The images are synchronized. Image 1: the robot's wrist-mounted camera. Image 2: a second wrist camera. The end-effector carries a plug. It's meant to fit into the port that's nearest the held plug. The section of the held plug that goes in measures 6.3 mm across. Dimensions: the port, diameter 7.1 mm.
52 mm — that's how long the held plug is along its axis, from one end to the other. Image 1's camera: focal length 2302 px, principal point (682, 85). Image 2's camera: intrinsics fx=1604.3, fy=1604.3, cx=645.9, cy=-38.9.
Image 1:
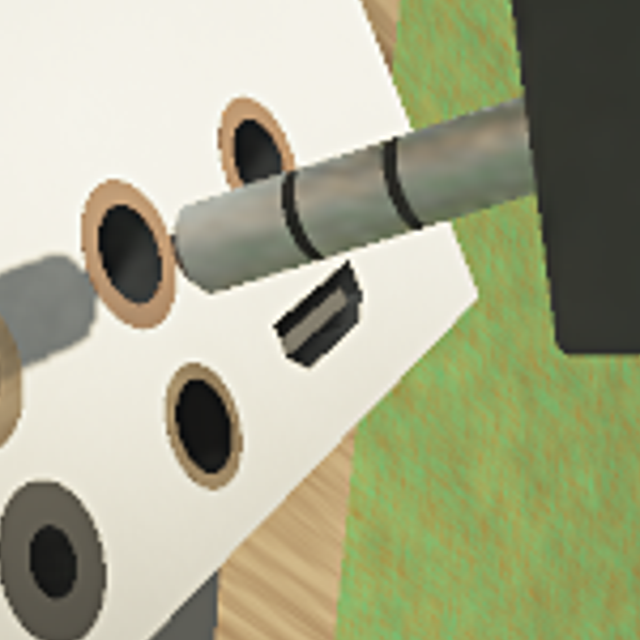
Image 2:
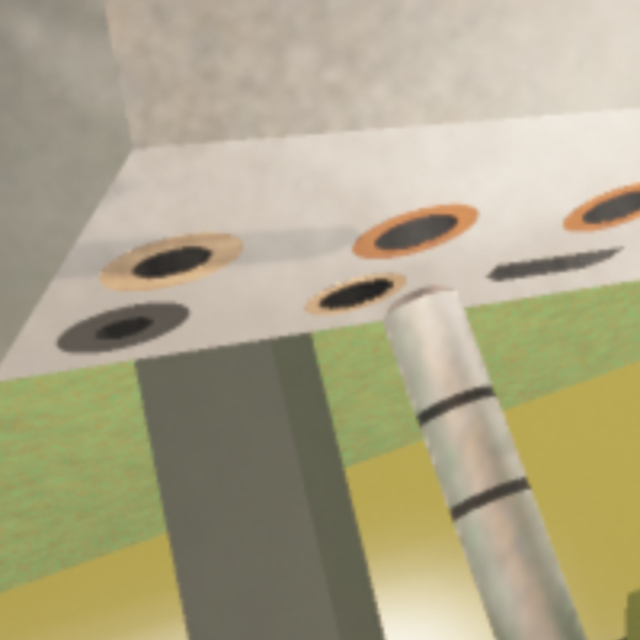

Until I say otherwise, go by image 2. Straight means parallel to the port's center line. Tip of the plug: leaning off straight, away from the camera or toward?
Toward
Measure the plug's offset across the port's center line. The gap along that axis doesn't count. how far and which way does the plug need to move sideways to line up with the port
1.4 mm right
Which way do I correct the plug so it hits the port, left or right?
right
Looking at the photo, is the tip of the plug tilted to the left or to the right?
To the left.
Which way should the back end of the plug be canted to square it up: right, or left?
It should be canted left.
